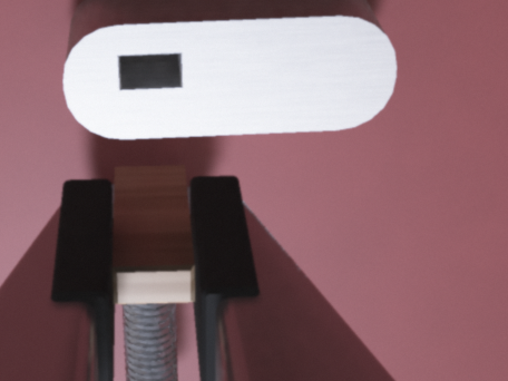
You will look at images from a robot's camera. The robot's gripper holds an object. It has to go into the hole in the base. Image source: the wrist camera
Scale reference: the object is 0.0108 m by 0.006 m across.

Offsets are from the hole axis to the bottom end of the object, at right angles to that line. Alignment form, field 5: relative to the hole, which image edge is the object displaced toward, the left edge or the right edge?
Left edge
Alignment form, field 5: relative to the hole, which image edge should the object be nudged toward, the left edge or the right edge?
Right edge
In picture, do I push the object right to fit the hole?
Yes
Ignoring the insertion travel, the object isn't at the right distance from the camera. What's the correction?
Move it farther from the camera.
